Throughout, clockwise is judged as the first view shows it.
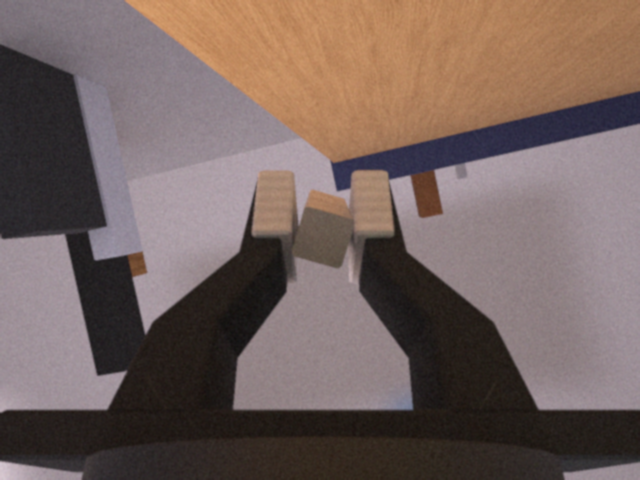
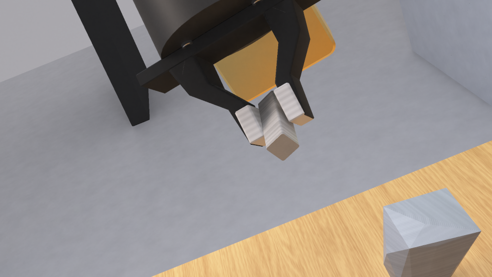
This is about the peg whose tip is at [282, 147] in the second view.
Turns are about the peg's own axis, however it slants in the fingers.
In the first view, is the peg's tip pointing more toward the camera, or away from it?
away
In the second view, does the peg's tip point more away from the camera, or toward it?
toward
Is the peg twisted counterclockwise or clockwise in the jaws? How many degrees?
16° clockwise
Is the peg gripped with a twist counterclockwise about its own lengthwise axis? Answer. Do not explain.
no
